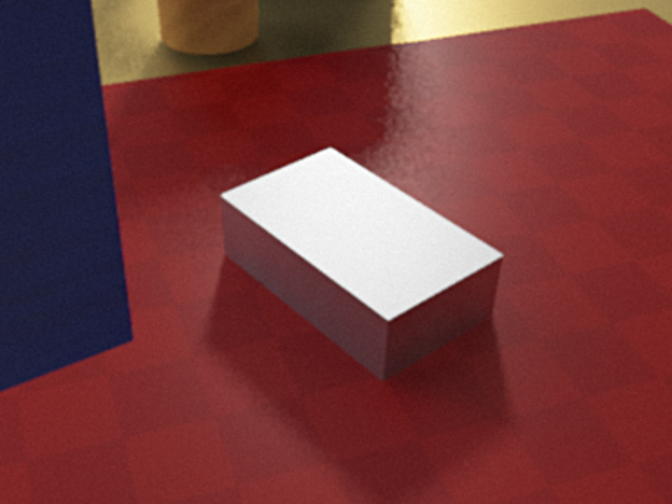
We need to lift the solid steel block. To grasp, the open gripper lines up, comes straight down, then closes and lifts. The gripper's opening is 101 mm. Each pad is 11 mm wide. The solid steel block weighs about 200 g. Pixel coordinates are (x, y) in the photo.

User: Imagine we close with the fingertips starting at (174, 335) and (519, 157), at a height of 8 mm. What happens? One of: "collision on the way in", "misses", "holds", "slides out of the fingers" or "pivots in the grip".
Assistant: holds
